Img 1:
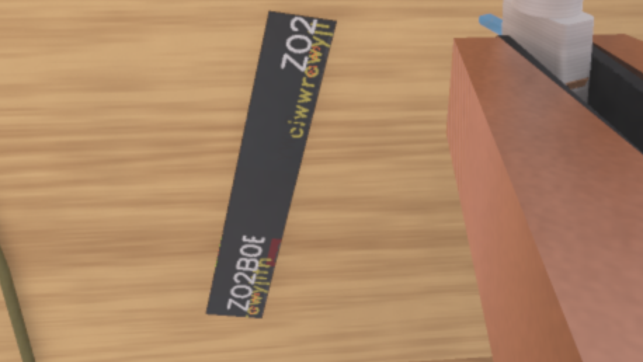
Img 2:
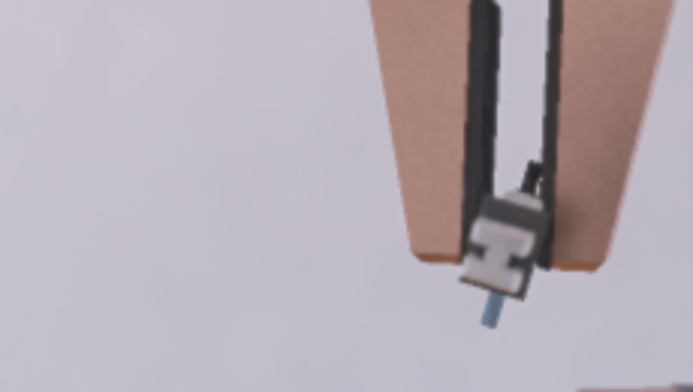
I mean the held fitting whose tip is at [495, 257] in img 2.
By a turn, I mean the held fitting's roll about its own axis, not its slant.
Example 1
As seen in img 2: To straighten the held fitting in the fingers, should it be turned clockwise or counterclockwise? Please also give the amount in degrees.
Counterclockwise, 14°
